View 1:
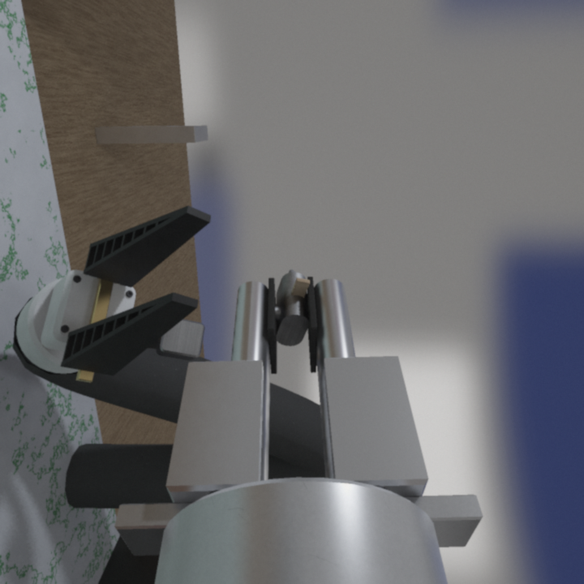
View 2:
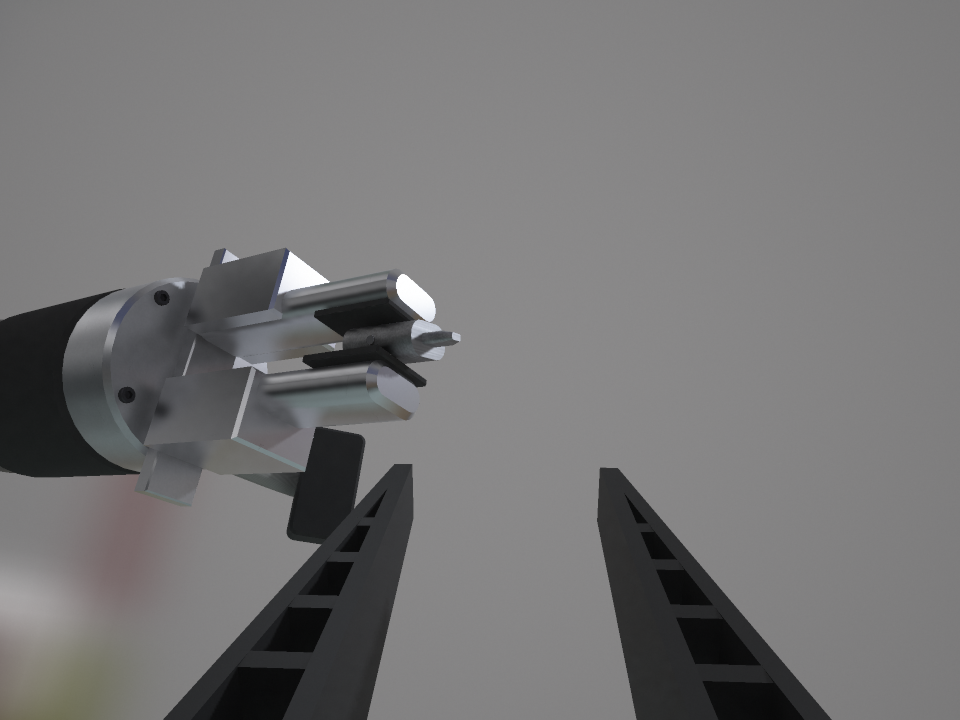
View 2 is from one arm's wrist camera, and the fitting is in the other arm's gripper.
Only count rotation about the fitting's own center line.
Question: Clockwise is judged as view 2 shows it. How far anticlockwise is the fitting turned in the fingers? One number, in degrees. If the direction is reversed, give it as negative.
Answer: 17

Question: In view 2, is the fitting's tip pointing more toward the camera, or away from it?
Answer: toward
